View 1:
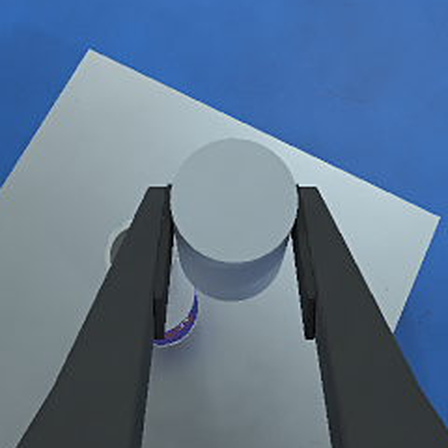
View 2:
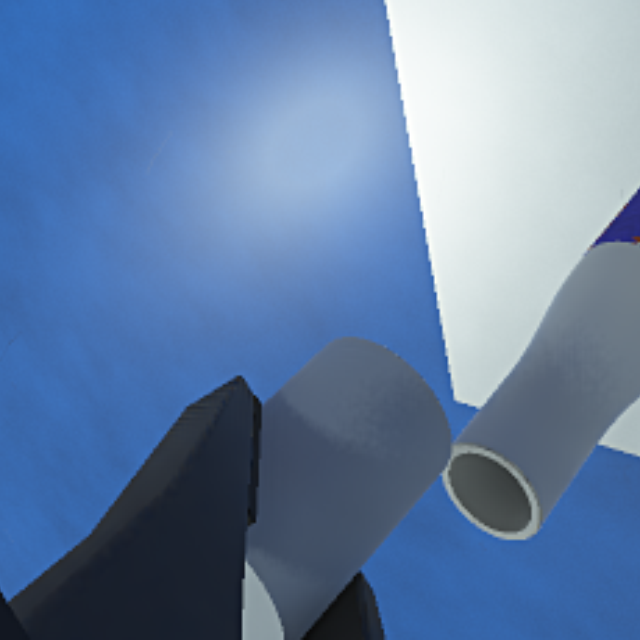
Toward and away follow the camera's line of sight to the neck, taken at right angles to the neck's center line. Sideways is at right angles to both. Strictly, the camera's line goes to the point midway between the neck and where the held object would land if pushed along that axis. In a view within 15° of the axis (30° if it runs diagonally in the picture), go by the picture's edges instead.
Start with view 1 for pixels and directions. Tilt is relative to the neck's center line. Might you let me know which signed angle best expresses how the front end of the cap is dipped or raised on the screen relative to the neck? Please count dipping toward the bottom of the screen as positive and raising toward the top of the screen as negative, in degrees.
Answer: +2°
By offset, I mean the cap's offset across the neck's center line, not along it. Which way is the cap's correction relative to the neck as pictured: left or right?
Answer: Left
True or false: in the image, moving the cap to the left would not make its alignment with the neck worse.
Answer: True
